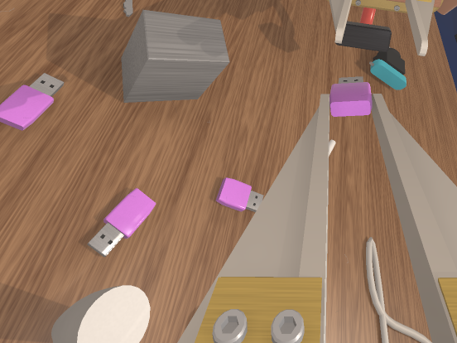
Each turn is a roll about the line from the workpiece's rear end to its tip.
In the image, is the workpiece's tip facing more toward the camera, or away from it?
Away
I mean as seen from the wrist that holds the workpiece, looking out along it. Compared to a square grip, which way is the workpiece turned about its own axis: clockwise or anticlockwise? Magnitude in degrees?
Anticlockwise, 5°
